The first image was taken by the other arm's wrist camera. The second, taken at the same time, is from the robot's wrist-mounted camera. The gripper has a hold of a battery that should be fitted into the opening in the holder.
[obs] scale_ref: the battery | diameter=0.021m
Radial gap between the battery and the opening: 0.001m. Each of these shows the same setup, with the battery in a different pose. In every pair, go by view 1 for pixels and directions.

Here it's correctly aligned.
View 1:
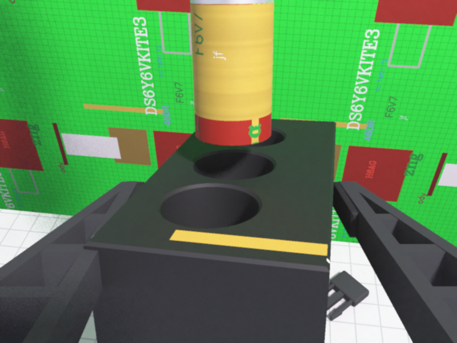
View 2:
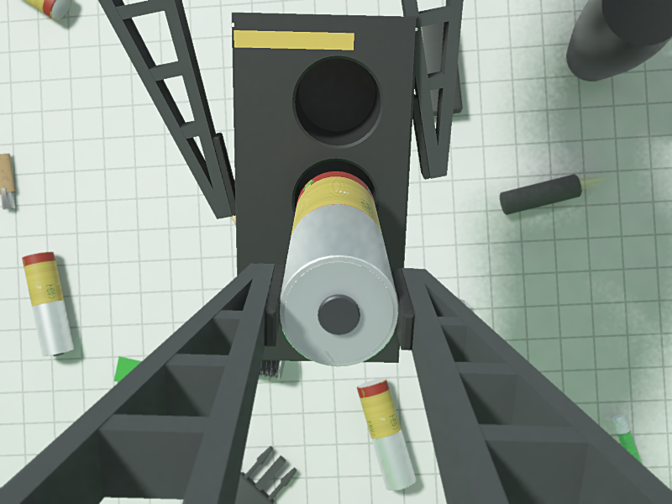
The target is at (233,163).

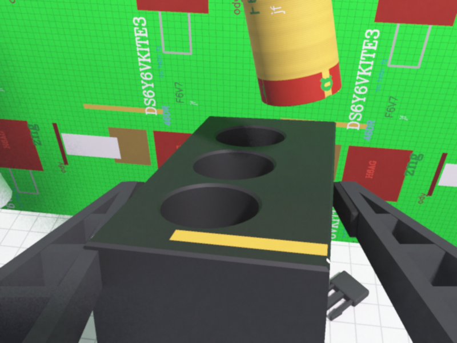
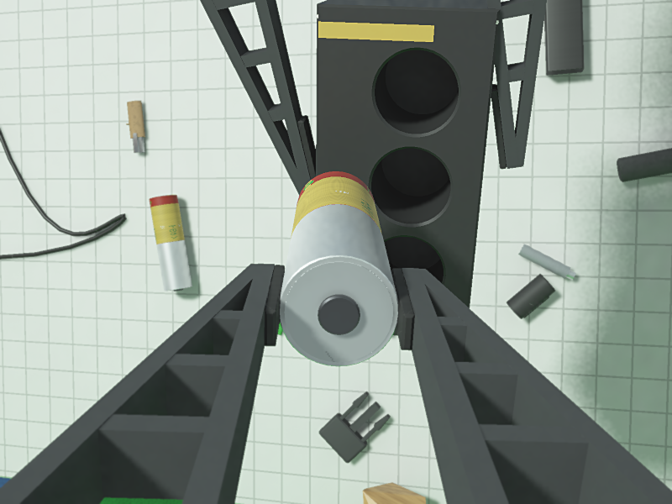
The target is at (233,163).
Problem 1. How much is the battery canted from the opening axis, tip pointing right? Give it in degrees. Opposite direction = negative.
11
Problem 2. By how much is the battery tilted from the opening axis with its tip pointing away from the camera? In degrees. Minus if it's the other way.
4
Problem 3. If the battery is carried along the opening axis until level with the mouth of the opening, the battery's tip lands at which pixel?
(297,166)
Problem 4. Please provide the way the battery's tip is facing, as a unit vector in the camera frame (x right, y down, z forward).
[0.21, 0.89, 0.40]
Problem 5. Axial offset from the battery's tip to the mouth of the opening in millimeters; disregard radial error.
21 mm

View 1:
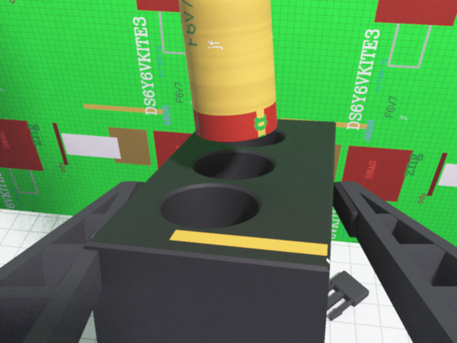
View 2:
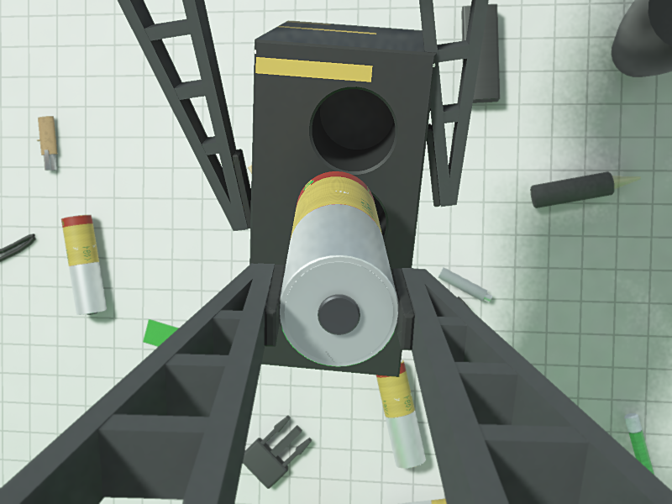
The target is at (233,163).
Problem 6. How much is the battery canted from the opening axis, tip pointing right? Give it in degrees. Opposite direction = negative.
5
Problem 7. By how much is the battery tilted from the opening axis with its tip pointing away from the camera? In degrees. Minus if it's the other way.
3
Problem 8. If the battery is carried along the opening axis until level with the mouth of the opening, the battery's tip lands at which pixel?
(236,175)
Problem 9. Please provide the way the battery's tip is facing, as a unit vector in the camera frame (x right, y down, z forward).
[0.10, 0.91, 0.41]
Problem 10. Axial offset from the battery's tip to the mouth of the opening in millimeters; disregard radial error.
13 mm

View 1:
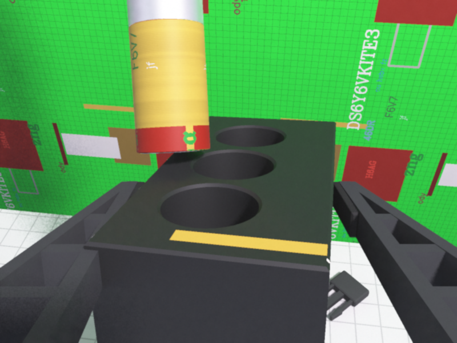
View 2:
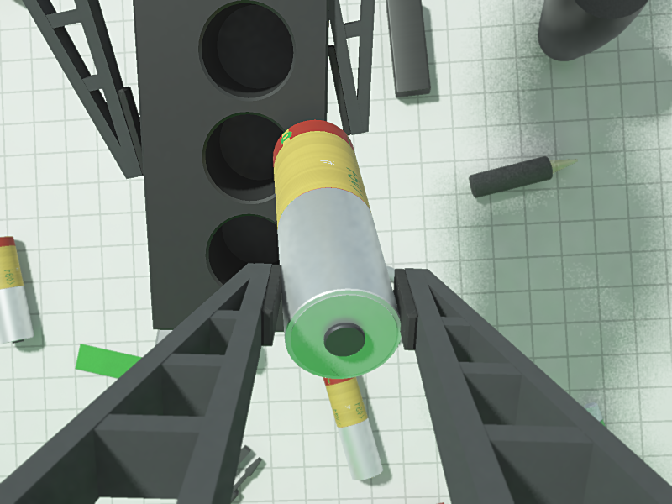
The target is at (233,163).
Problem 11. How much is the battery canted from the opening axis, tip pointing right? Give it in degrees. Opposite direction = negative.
1
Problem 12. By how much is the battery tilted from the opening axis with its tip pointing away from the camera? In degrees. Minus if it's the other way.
-17
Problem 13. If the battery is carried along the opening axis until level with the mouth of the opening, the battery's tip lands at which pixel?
(174,161)
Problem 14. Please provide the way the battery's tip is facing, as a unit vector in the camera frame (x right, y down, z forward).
[0.05, 1.00, 0.08]
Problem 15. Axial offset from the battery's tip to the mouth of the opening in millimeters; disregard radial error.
3 mm
